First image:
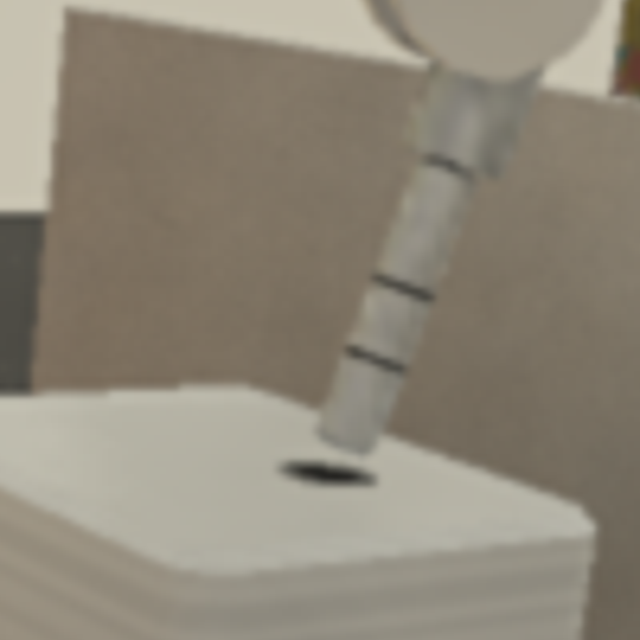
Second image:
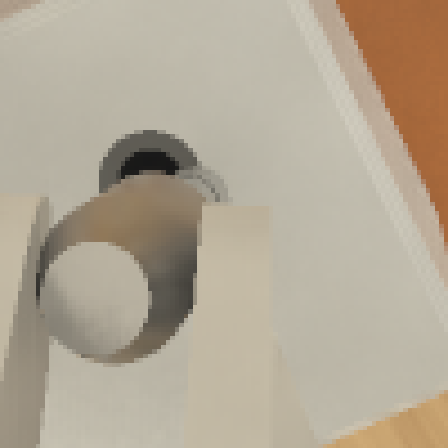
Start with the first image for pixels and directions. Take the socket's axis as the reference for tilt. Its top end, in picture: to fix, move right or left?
left

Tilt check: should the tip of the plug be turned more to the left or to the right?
right

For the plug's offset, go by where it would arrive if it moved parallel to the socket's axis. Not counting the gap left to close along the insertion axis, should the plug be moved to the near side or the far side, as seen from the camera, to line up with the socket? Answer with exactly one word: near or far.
far

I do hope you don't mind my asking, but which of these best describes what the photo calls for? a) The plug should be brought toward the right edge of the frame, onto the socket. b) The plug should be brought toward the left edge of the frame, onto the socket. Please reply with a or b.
b

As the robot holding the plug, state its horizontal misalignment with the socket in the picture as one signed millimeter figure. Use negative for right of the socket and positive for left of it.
-1.1 mm

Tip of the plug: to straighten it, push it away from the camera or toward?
Away

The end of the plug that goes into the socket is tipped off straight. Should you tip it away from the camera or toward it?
away

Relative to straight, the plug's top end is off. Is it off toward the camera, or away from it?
away
